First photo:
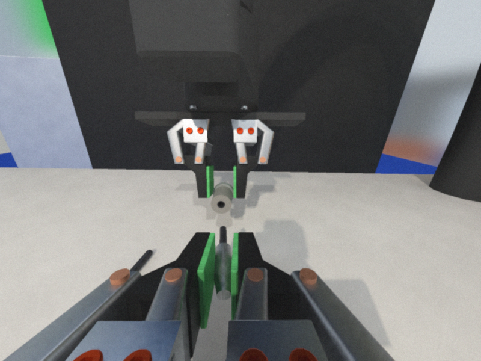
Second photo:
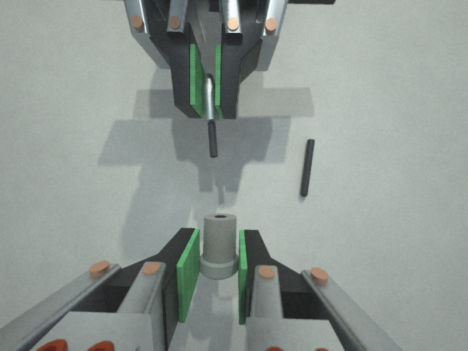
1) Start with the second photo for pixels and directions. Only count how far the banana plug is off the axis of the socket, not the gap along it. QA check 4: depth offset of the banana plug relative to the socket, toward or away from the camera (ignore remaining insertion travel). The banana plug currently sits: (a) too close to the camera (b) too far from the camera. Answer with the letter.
b

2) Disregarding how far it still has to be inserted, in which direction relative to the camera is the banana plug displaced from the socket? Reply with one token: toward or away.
away

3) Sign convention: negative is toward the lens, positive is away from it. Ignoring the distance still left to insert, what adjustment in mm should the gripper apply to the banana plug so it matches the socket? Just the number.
-1.5

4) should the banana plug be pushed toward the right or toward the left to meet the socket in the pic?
toward the right

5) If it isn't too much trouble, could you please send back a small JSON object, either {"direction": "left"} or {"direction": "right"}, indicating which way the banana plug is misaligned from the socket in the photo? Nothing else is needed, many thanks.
{"direction": "left"}

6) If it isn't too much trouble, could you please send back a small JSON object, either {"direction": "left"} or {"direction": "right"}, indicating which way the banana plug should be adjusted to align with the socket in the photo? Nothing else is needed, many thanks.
{"direction": "right"}

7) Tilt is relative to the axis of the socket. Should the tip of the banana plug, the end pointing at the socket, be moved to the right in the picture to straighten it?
No

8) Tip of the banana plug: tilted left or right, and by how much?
Right by 6°
